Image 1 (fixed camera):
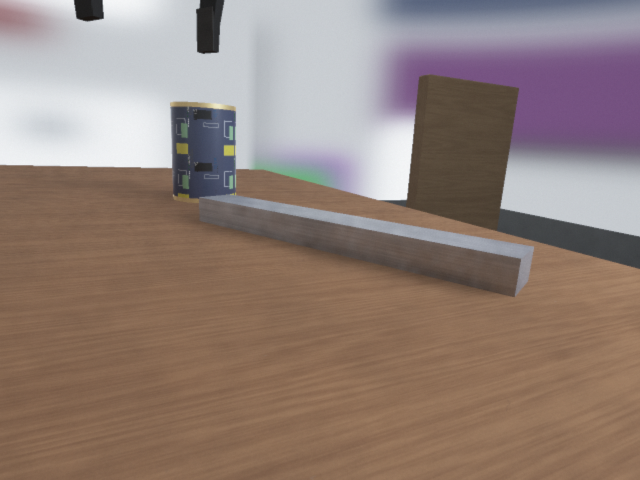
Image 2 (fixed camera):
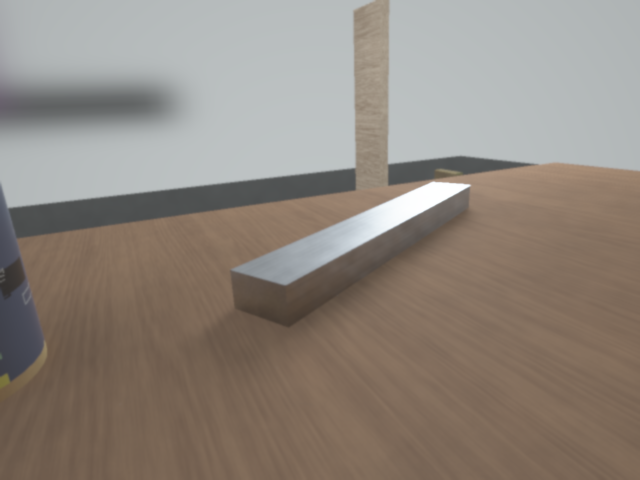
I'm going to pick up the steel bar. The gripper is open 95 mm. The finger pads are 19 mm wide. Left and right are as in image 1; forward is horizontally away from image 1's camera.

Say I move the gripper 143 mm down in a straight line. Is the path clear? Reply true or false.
false
